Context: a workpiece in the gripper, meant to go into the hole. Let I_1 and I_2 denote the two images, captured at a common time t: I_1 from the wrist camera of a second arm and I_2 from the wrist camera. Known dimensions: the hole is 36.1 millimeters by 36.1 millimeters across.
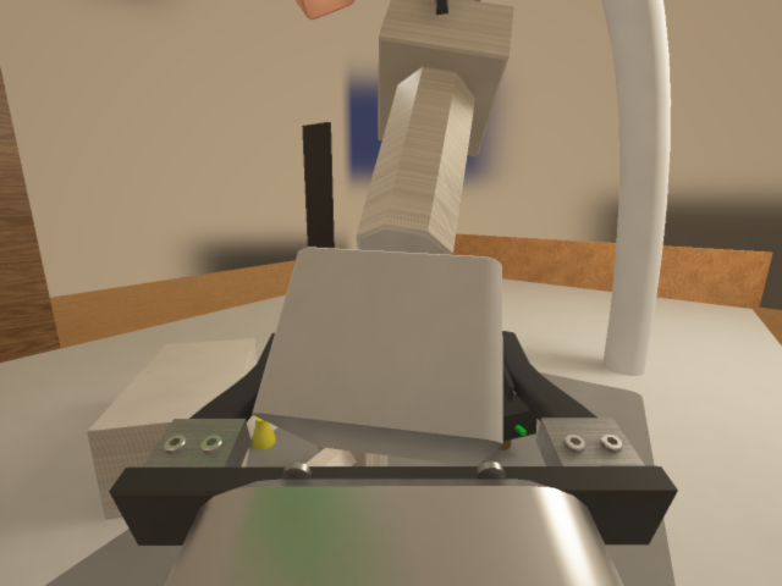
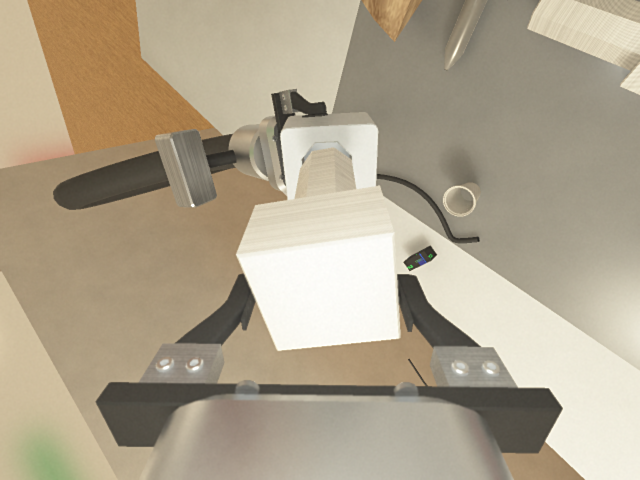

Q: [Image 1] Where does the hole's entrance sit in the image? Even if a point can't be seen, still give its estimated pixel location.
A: [404, 303]
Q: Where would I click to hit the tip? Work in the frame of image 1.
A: [402, 257]
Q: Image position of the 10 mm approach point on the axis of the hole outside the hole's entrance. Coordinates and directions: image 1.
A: [407, 277]
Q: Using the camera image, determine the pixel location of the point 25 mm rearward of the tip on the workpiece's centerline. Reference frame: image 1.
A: [413, 203]
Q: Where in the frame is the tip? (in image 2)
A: [327, 173]
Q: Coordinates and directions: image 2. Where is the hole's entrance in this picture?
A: [327, 168]
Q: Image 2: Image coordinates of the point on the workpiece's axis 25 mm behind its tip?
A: [327, 190]
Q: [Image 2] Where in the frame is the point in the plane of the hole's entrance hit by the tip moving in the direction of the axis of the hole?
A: [327, 164]
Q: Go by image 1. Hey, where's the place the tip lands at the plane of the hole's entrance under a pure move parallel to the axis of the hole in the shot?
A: [396, 302]
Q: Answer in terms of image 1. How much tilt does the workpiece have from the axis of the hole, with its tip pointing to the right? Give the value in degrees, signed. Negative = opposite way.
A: -3.5
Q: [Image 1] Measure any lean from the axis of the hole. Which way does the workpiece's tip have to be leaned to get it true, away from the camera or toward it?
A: Toward
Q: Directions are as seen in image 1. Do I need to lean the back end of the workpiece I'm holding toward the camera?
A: No.
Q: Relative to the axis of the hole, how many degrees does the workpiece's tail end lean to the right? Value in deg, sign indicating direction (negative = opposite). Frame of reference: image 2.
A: -1.3
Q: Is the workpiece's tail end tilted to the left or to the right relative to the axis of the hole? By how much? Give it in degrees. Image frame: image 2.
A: 1.3° left
